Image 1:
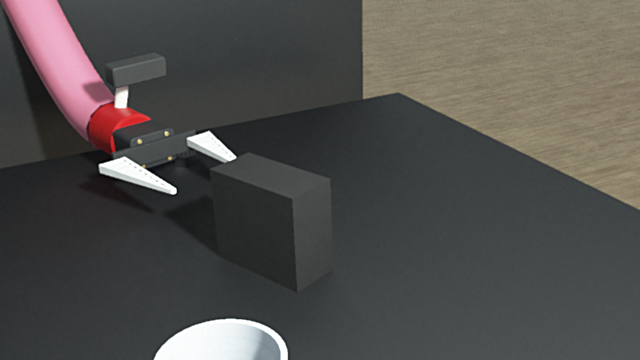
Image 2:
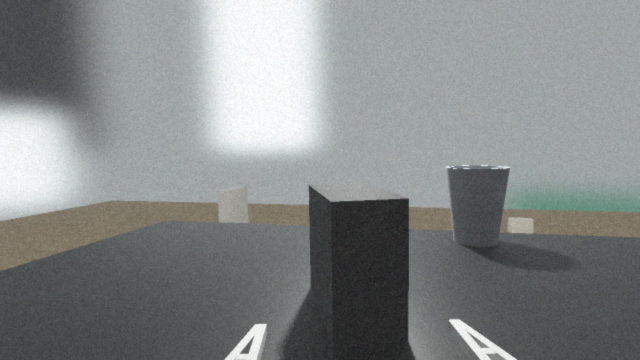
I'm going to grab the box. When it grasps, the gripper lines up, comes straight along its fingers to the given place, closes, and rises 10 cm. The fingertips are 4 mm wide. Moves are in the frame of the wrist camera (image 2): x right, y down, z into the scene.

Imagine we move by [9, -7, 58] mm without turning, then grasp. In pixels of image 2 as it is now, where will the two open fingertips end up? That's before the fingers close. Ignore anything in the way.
[297, 276] and [429, 274]

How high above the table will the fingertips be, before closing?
47 mm

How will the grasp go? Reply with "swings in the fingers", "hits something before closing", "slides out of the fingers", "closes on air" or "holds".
closes on air

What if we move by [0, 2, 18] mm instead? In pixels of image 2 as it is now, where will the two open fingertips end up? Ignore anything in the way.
[272, 317] and [435, 313]

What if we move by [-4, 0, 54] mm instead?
[273, 291] and [409, 288]

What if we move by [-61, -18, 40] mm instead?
[164, 265] and [309, 262]
